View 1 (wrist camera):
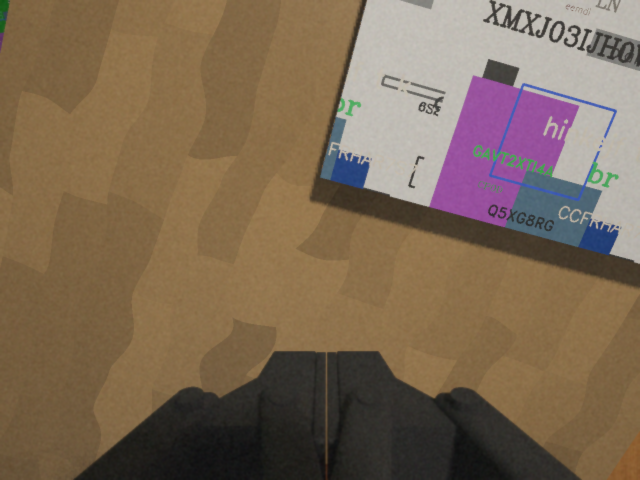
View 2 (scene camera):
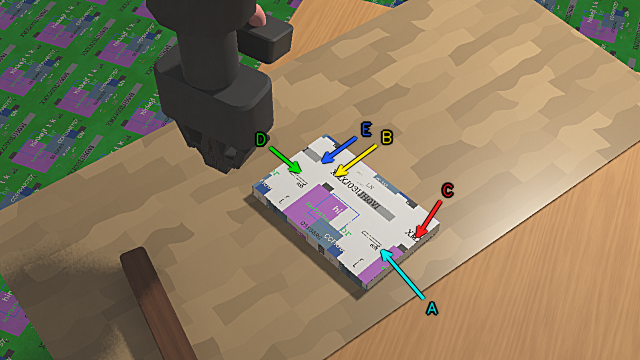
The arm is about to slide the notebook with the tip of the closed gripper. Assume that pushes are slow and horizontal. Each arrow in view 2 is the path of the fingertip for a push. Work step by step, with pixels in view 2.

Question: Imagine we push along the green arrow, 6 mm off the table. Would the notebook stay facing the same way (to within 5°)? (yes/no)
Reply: Center of mass: (344, 207)
Path: (270, 148) to (298, 171)
The line of the push goes through the center of mass.
That leaves almost no lever to turn it.
Answer: yes
